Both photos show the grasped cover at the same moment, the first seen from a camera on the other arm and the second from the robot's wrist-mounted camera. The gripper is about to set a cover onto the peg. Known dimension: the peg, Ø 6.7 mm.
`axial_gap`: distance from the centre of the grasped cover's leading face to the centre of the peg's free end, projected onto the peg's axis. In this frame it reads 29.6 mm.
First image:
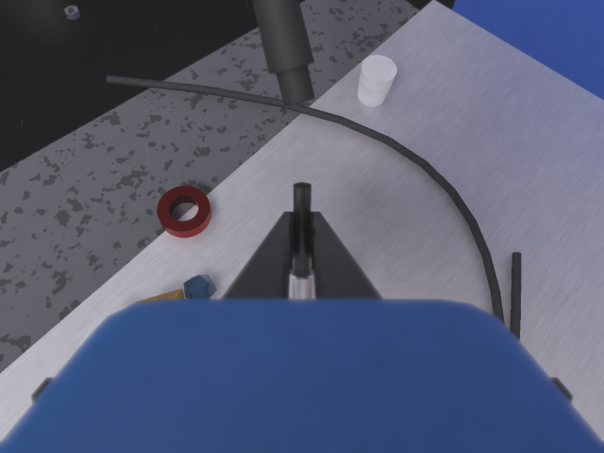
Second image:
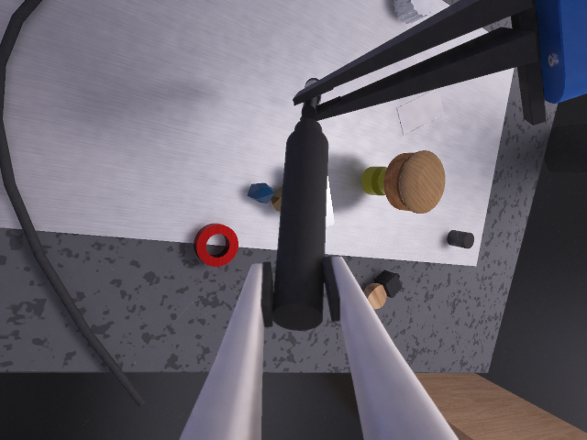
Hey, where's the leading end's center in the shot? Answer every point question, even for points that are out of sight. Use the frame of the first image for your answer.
(299, 102)
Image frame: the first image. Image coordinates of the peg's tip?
(302, 185)
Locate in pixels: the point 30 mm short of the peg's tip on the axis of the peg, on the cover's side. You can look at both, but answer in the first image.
(302, 100)
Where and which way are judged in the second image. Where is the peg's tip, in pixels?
(308, 112)
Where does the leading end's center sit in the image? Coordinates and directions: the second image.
(308, 130)
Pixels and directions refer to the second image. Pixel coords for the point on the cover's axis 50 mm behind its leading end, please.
(302, 221)
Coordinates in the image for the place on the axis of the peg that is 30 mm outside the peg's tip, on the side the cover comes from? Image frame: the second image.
(305, 129)
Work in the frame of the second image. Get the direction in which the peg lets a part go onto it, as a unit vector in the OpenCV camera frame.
[0.08, -0.49, 0.87]
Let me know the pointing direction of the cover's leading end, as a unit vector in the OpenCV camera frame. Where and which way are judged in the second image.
[0.06, -0.70, 0.72]
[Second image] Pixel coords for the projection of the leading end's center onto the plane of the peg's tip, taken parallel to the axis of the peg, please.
(311, 114)
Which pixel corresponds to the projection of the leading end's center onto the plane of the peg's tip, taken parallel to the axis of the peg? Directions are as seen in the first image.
(299, 186)
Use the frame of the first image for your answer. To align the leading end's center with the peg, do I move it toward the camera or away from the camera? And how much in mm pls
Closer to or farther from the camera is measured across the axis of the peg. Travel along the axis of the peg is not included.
away, 0.8 mm
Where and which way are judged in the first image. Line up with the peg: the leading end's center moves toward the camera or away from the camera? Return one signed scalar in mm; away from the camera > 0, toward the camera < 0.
0.8
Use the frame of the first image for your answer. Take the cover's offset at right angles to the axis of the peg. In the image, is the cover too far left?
Yes
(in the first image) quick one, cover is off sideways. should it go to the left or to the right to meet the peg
to the right
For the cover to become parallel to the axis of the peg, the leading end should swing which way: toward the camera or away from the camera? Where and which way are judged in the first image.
away
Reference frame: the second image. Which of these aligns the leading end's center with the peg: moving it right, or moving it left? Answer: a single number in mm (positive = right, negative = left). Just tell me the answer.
-1.2
